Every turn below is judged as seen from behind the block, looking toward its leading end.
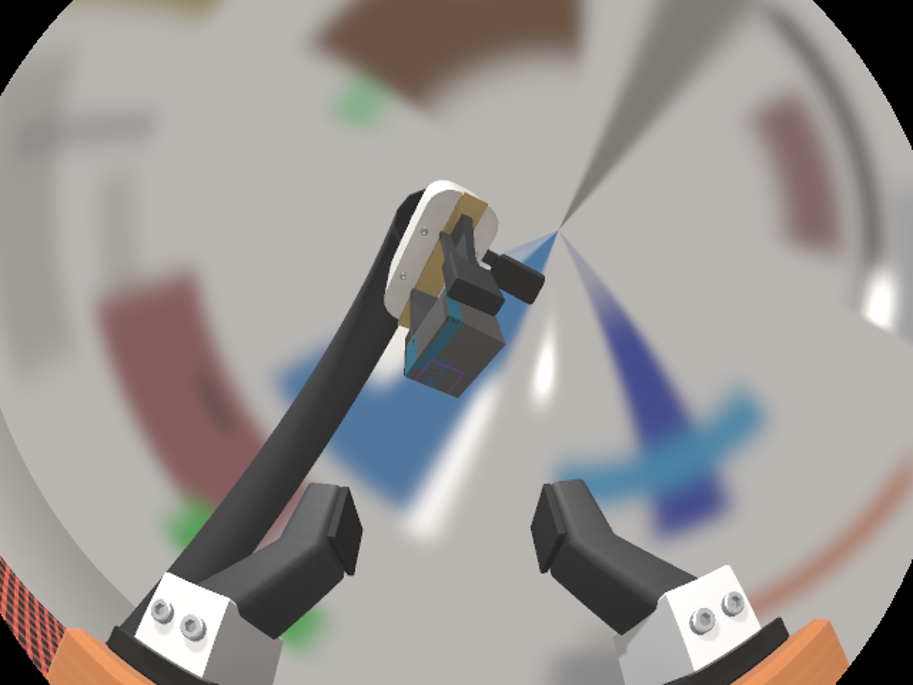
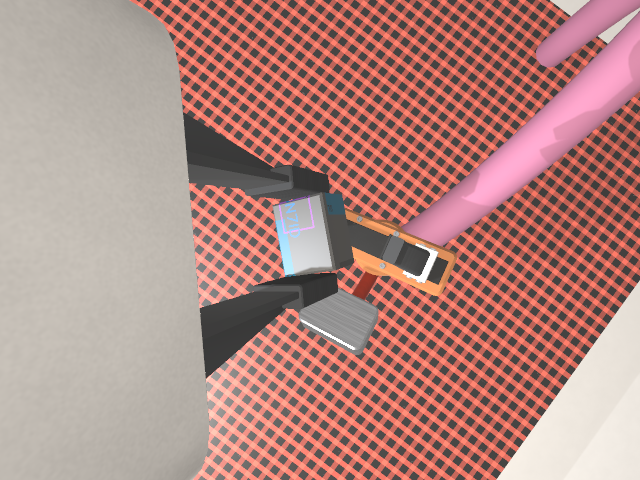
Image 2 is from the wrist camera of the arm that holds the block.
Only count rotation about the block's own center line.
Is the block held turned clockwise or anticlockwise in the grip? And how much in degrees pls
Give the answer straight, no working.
5° anticlockwise
